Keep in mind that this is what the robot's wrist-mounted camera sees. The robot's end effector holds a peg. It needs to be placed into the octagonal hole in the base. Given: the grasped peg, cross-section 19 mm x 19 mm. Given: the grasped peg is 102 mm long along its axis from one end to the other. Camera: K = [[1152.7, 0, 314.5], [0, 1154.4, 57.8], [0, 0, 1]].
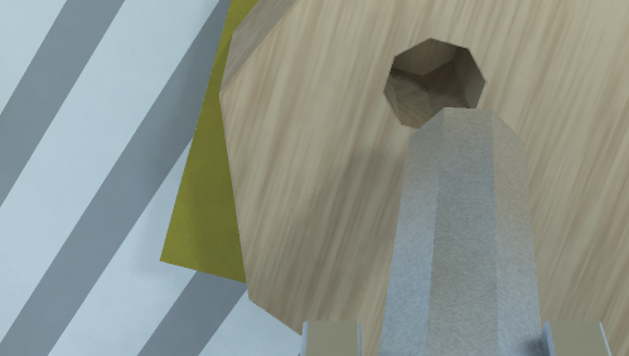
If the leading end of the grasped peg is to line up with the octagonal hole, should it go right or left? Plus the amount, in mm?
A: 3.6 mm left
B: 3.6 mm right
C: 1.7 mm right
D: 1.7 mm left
D

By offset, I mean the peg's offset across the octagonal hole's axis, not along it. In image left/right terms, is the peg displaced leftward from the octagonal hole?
No

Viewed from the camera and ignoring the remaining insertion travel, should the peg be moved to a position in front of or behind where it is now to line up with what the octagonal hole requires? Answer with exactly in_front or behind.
behind

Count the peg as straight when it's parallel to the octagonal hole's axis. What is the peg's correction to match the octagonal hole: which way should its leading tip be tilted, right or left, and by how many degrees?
Left, 8 degrees

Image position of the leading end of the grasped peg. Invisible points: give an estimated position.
[465, 159]

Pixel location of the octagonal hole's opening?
[434, 87]

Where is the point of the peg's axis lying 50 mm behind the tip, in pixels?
[461, 318]

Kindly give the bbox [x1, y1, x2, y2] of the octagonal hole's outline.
[385, 40, 483, 133]

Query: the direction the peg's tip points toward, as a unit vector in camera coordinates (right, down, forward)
[0.13, -0.33, 0.94]

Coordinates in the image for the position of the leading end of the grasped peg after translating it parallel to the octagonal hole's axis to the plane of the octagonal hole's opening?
[441, 80]
